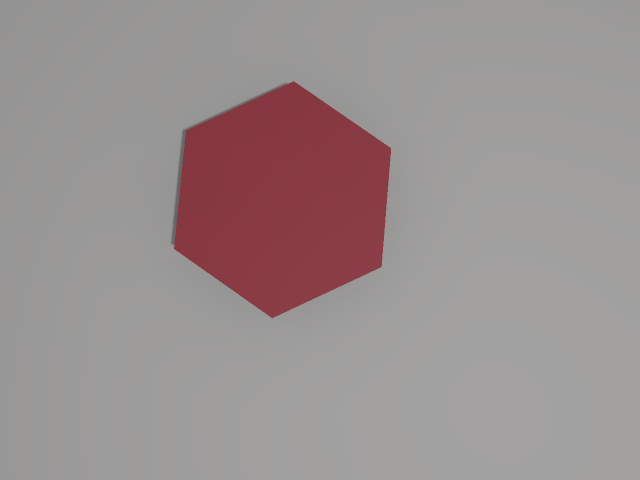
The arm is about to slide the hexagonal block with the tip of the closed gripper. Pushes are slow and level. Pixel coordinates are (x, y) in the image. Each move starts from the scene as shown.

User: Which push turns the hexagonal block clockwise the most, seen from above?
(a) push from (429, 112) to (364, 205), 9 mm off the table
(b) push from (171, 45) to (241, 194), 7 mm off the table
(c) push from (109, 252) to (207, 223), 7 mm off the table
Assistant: (a)

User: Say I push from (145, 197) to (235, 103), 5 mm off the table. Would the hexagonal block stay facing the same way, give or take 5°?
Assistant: No.

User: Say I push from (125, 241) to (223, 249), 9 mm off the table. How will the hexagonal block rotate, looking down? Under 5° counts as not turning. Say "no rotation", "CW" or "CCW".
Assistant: CCW
